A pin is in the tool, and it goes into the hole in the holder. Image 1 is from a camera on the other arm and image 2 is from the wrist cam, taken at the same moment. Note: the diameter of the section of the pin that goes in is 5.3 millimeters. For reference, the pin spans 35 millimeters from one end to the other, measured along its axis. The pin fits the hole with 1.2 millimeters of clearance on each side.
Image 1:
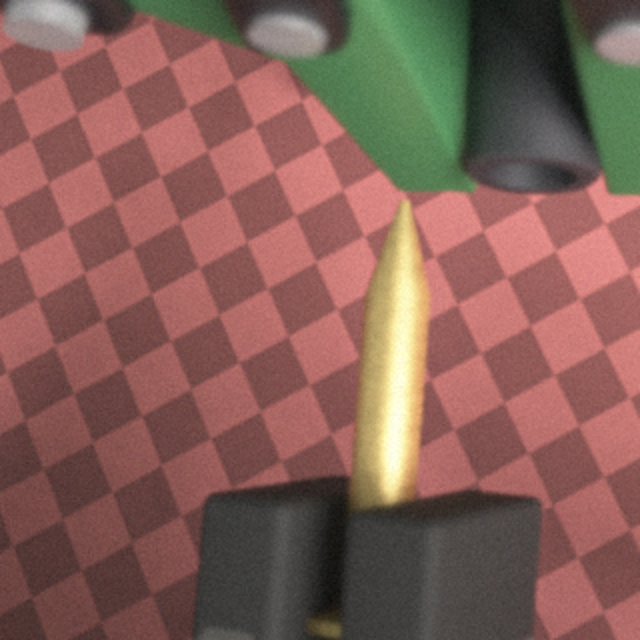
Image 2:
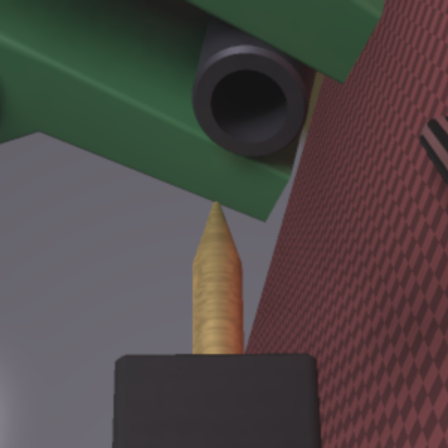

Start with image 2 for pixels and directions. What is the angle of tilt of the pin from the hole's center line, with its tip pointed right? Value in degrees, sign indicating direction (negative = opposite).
-10
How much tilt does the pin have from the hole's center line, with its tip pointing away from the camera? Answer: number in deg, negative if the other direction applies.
-6
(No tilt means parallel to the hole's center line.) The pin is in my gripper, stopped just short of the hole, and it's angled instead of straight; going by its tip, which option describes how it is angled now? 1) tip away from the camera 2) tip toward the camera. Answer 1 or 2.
2
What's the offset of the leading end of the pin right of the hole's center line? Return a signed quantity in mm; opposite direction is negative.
-1.3
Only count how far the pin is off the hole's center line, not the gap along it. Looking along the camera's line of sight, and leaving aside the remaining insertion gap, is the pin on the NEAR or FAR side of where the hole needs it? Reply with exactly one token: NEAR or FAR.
FAR
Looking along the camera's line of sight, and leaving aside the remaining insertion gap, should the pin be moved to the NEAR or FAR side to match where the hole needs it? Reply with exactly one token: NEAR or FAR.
NEAR
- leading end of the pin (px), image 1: [404, 200]
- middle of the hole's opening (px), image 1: [532, 176]
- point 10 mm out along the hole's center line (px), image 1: [528, 292]
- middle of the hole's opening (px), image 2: [249, 107]
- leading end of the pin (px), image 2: [216, 204]
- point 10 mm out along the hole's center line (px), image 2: [234, 179]
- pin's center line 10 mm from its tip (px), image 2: [217, 282]
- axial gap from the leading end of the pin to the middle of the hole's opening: 1.9 mm
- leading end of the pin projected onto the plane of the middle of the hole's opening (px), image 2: [219, 192]
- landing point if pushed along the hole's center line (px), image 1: [406, 179]
